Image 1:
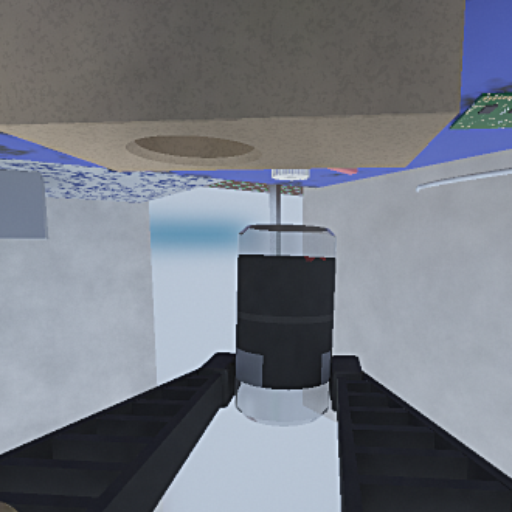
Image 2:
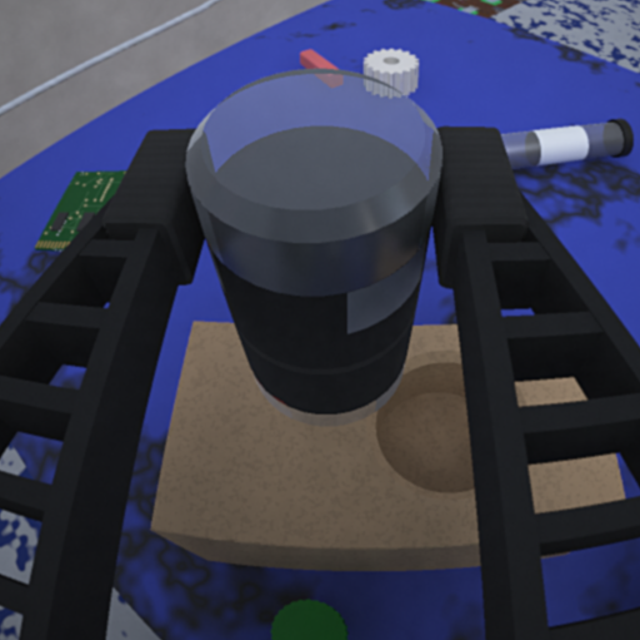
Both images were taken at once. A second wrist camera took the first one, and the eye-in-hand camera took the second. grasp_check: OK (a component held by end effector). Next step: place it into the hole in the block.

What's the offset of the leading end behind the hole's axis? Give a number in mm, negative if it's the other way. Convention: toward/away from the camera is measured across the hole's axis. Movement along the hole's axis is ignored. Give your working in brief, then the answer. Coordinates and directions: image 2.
Image 2: leading end at (328, 359), hole at (449, 420)
Image 1: leading end at (288, 228), hole at (196, 153)
Let g be the gap along the axis, d the offset away from image 2's camera, and s the offset to the right in image 2
s ≈ -24.3 mm
In image 2 it looks 3.5 mm out along the axis: 0.41 g + 0.88 d + 0.25 s = 3.5
In image 1 it looks 18.5 mm out along the axis: 0.98 g + 0.2 d + 0.05 s = 18.5
Solving: g = 19.8 mm, d = 1.7 mm
=> 1.7

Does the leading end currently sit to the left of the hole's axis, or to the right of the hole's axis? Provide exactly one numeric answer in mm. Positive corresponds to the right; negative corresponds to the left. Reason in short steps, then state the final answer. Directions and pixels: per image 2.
Leading end at (328, 359), hole at (449, 420)
Gap along the axis ≈ 19.7 mm
Pushed straight in, it lands at (334, 404)
Its miss has a component of 116.8 px to the left
Scale that way ≈ 4.81 px/mm
Offset = 116.8 / 4.81 = 24.3 mm
=> -24.3

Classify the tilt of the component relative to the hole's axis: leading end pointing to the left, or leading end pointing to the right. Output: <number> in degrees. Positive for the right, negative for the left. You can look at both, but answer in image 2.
-2

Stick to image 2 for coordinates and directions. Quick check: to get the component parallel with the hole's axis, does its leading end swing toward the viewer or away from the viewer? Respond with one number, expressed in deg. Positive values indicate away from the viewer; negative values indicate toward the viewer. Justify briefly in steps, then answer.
If it were straight, the component would be seen about 30° from end-on
It's seen about 27° from end-on
Its rear end leans 30 - 27 = 3° toward the viewer, so its leading end points away from the viewer
=> -3

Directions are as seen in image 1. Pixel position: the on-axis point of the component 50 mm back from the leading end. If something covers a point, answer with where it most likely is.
(282, 404)

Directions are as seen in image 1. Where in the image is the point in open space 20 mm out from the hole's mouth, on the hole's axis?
(198, 229)

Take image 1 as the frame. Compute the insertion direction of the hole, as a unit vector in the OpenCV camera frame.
[0.00, -0.99, -0.13]

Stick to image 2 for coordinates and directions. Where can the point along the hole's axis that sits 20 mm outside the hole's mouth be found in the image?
(464, 377)

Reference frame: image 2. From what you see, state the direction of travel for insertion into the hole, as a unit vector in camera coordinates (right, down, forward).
[0.00, 0.74, 0.68]

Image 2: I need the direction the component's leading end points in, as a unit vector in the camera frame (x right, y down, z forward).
[-0.03, 0.70, 0.72]

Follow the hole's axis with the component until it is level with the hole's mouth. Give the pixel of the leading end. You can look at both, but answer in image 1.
(287, 154)
